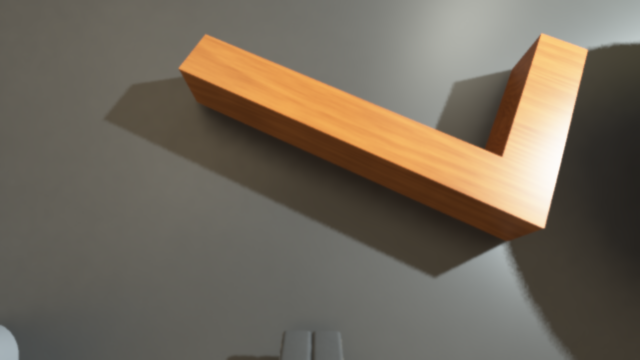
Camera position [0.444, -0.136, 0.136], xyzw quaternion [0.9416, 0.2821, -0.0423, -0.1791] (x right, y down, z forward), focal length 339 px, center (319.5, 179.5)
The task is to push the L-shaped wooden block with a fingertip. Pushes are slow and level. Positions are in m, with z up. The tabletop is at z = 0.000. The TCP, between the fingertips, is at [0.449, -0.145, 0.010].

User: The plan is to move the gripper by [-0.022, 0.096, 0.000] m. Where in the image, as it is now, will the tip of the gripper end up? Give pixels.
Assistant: [392, 107]

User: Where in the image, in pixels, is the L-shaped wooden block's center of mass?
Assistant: [409, 129]

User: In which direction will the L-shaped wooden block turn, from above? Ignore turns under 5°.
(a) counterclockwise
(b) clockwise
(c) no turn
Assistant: b
